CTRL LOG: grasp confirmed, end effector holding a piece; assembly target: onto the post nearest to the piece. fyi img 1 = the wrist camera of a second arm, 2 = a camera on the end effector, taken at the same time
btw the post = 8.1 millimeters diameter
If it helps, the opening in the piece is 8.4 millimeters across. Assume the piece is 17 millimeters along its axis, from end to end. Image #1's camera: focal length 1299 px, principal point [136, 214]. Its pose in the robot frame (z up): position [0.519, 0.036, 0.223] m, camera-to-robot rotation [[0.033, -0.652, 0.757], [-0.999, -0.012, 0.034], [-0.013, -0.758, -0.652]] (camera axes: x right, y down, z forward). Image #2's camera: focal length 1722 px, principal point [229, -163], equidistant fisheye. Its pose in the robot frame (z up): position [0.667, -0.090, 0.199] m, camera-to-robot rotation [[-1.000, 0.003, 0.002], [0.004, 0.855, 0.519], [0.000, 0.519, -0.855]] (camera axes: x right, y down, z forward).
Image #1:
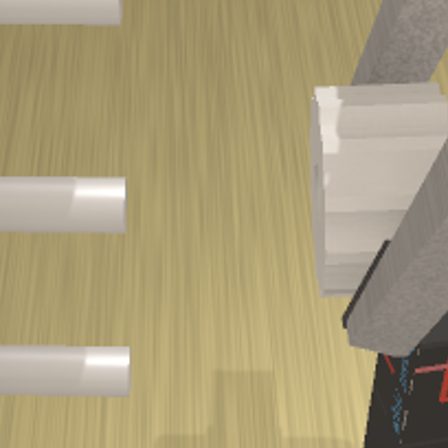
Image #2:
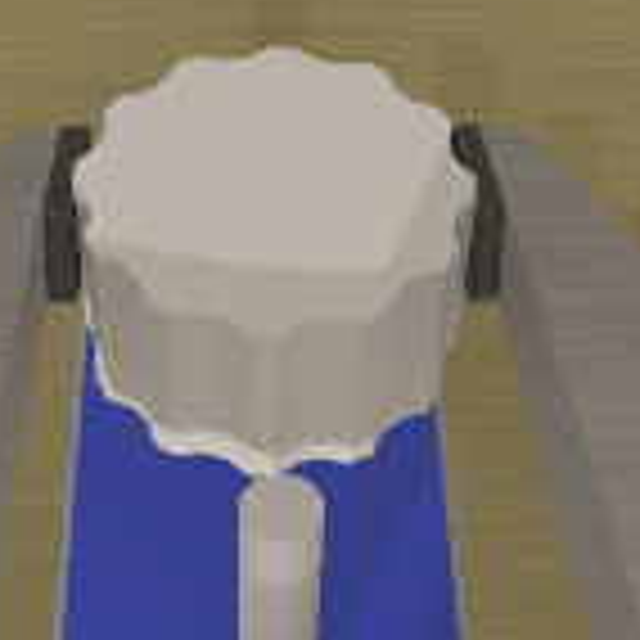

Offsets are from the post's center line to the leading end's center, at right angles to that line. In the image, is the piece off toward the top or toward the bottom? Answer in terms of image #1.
Top
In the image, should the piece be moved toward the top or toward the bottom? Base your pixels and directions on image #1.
Bottom
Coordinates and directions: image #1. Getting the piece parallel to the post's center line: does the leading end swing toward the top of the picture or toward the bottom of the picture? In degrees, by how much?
3 deg up
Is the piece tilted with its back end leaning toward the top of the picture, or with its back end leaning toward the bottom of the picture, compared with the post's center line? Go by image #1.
Up
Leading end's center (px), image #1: [317, 192]
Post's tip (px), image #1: [125, 205]
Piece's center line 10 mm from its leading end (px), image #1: [387, 190]
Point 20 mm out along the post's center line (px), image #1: [263, 207]
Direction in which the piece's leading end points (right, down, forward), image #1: [-1.00, 0.03, 0.07]
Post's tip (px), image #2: [281, 507]
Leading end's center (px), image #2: [271, 325]
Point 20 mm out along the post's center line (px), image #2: [285, 370]
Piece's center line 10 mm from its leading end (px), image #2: [273, 244]
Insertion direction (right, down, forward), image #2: [0.00, 0.86, 0.52]
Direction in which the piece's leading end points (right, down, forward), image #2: [0.00, 0.82, 0.57]
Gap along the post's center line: 28 mm
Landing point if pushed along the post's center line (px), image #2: [267, 521]
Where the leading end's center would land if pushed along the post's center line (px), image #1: [125, 190]
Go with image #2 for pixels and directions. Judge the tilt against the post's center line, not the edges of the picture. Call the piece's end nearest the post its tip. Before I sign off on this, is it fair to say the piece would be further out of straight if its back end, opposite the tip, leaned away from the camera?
No
